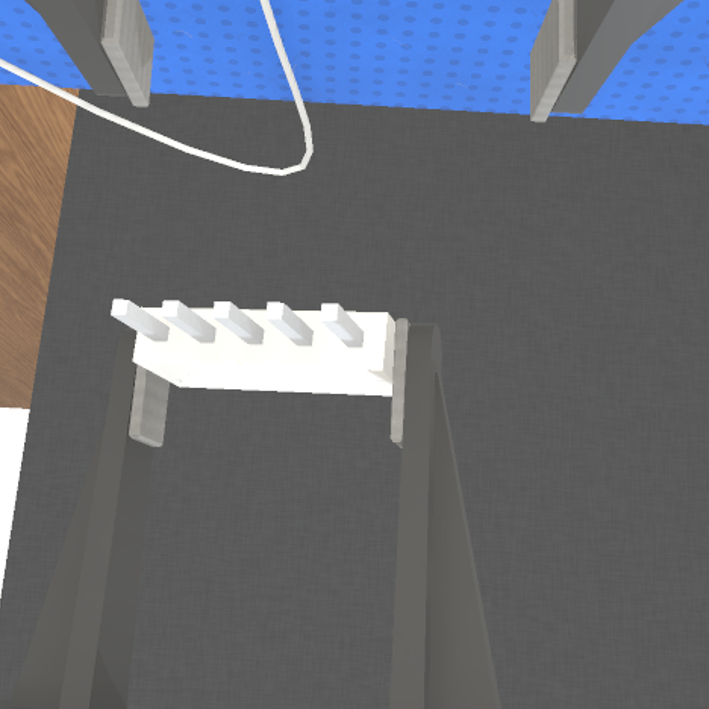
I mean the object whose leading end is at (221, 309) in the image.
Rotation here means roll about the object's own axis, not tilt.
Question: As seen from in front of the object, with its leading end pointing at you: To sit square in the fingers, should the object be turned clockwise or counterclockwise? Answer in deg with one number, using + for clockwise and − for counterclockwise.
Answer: -2.2

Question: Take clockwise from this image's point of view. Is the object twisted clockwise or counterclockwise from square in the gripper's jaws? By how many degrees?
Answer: 2.2 deg clockwise
